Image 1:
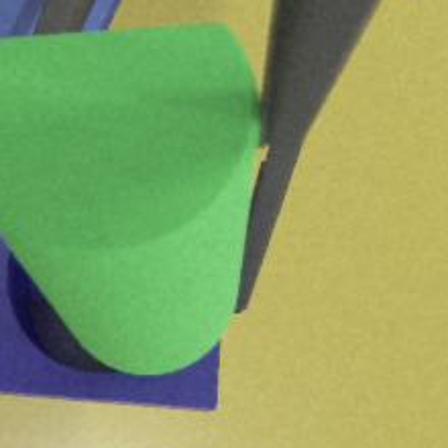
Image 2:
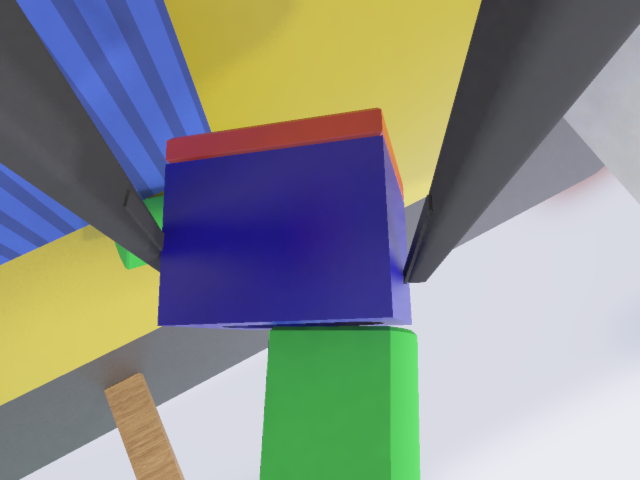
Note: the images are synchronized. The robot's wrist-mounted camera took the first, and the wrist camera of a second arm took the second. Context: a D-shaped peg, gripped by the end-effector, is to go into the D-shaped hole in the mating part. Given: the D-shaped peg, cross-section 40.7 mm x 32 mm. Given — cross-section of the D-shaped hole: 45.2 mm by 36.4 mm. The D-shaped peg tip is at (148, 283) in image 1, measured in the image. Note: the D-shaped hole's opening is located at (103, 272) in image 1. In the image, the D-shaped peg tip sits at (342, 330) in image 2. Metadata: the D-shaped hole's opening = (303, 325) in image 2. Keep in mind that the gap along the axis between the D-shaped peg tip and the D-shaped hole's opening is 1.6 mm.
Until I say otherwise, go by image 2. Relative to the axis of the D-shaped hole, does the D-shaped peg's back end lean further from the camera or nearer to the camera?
Nearer
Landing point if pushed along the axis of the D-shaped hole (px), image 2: (342, 324)
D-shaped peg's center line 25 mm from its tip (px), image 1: (142, 256)
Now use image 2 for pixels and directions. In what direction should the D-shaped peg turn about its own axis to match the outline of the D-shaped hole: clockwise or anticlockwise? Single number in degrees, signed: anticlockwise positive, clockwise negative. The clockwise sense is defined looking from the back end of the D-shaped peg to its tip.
-8
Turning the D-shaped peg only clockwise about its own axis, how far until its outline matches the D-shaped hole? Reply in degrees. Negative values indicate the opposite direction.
8
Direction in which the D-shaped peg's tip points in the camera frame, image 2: [0.04, -0.96, 0.28]
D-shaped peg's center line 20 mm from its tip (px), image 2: (341, 406)
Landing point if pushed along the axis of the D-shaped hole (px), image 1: (149, 284)
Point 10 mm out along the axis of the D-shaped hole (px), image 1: (100, 265)
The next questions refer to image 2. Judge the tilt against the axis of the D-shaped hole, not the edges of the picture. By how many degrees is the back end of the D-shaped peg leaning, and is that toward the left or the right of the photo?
4°, toward the left.
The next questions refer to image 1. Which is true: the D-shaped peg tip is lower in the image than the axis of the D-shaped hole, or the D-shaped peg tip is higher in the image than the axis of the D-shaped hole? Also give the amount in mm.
2.9 mm lower
